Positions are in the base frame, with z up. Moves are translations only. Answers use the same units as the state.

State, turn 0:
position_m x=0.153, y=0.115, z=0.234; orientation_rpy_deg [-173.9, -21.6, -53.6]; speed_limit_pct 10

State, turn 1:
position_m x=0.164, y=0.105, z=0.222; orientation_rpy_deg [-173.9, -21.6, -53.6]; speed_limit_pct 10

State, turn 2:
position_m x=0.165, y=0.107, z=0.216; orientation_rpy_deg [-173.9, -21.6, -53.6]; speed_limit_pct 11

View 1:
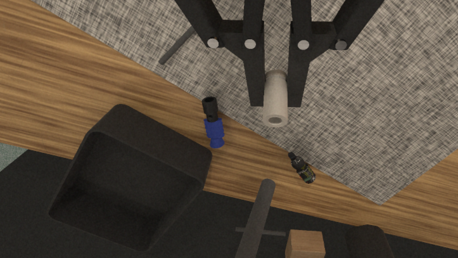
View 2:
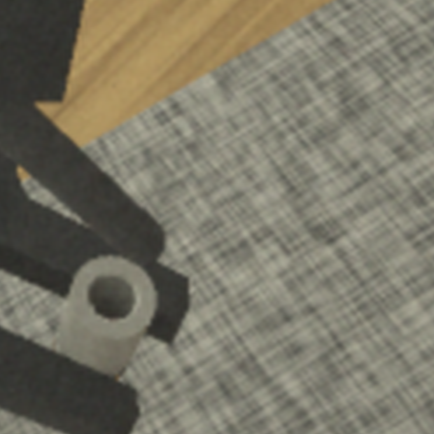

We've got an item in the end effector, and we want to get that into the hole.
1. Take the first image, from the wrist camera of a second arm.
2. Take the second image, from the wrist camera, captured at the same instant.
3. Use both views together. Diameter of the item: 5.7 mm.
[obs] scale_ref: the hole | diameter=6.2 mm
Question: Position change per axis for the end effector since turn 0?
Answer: x=0.012, y=-0.008, z=-0.018

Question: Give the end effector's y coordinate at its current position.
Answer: 0.107
